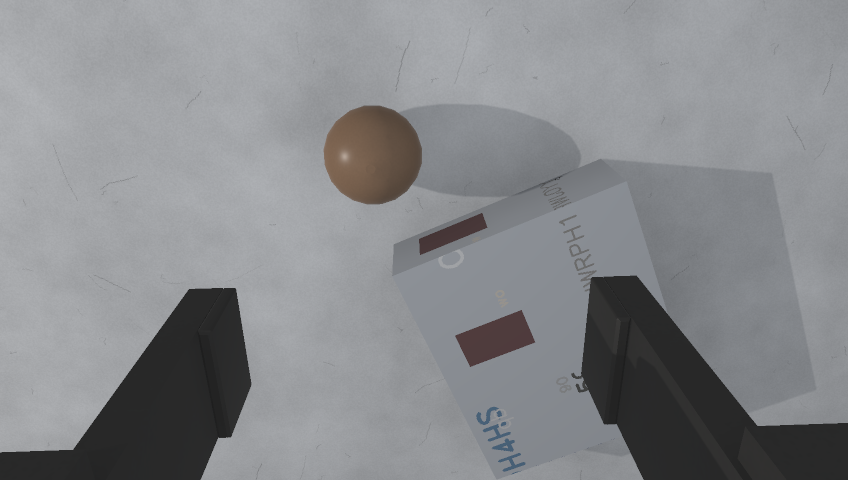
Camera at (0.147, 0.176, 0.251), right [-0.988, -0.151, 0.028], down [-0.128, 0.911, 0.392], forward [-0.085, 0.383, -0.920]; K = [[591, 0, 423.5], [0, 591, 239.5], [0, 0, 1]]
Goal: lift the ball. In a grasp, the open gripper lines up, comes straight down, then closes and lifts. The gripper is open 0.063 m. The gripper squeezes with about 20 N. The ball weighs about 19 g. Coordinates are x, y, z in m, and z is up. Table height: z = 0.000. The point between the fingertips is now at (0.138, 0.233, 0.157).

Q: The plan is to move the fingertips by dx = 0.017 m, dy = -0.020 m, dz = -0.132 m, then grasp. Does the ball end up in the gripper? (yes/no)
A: no

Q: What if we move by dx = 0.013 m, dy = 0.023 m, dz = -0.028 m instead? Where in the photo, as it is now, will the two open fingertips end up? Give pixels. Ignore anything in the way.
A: (215, 349) and (477, 341)

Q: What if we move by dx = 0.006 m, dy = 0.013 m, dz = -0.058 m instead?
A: (271, 262) and (494, 255)

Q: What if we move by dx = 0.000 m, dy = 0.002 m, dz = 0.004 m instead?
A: (239, 356) and (588, 345)
